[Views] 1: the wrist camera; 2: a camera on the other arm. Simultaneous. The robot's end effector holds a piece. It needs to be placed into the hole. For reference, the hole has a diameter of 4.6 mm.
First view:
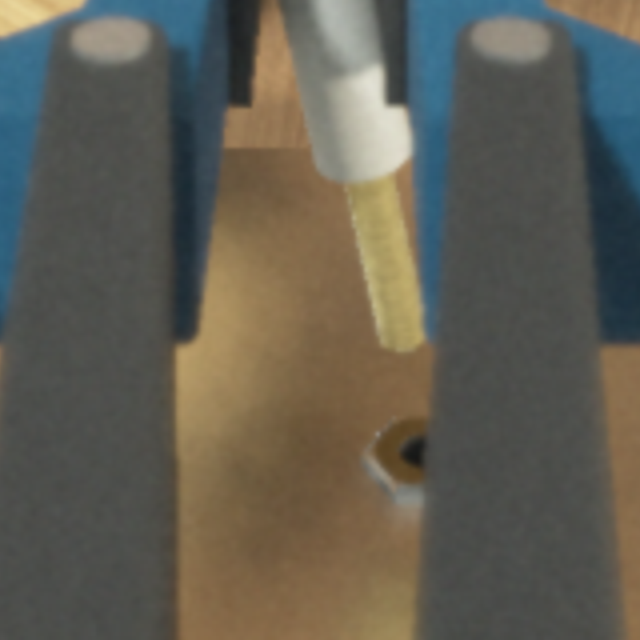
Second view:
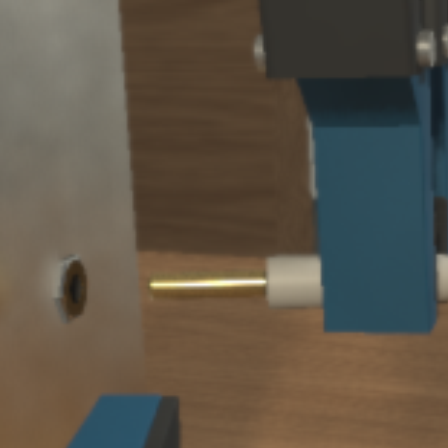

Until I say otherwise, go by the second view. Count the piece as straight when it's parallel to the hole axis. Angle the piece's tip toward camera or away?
away

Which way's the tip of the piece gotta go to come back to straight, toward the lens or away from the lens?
Away

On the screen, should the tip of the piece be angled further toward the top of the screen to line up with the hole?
Yes

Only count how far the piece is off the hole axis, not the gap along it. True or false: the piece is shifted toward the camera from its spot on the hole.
False
